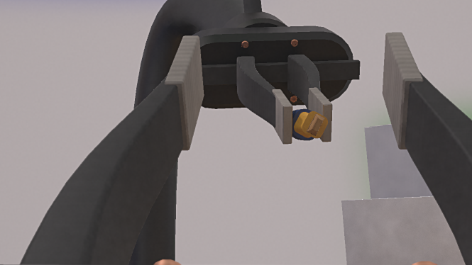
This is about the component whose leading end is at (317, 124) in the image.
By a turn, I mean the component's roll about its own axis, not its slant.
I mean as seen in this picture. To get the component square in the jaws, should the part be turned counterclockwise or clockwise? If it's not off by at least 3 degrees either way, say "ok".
Counterclockwise
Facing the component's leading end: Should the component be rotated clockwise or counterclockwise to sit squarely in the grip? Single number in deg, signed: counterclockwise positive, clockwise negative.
+31
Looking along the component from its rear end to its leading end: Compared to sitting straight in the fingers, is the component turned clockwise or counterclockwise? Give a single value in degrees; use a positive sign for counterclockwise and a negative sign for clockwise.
+31
